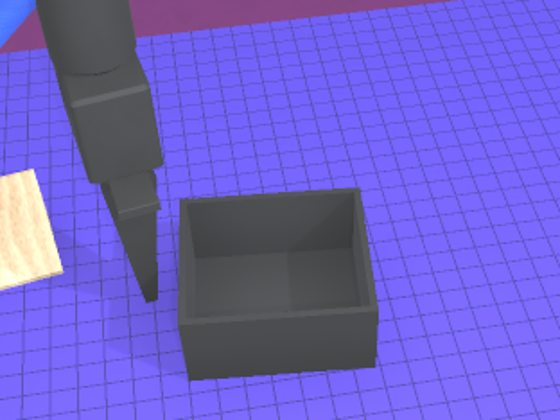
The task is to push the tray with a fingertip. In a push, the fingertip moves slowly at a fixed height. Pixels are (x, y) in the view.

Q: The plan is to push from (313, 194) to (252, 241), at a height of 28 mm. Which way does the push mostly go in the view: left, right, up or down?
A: left

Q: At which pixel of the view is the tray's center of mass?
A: (276, 288)

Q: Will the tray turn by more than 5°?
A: Yes.
